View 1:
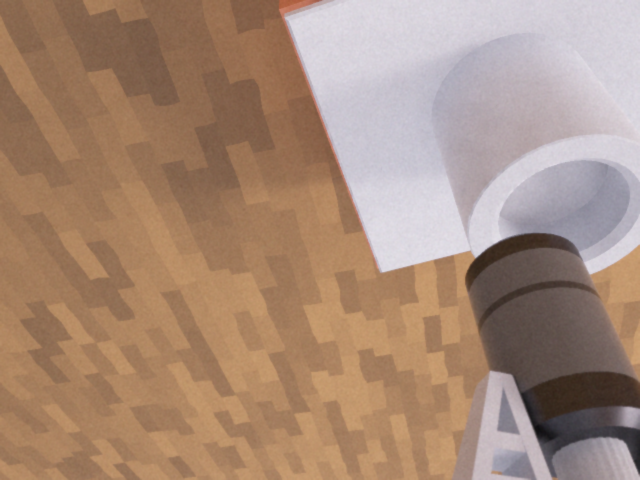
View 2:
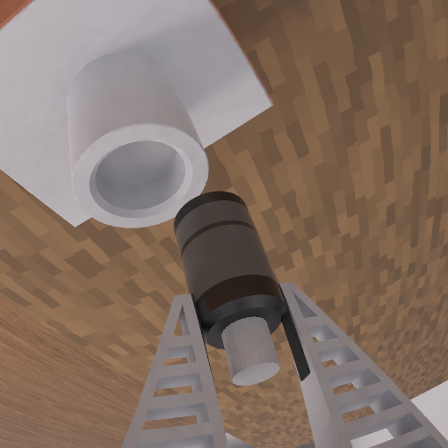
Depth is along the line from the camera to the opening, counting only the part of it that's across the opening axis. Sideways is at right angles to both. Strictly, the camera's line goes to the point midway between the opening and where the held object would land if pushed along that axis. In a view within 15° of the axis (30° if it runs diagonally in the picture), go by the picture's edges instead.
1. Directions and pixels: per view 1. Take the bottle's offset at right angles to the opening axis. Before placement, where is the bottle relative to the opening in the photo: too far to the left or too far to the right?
It's too far to the left.

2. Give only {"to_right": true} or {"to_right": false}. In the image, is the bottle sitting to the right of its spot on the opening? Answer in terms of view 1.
{"to_right": false}

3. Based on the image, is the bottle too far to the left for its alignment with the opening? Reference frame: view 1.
Yes

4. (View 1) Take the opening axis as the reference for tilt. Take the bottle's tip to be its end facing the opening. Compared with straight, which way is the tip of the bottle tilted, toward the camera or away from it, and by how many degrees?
Toward the camera, 3°

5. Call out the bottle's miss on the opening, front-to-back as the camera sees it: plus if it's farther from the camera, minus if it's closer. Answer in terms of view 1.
-12 mm
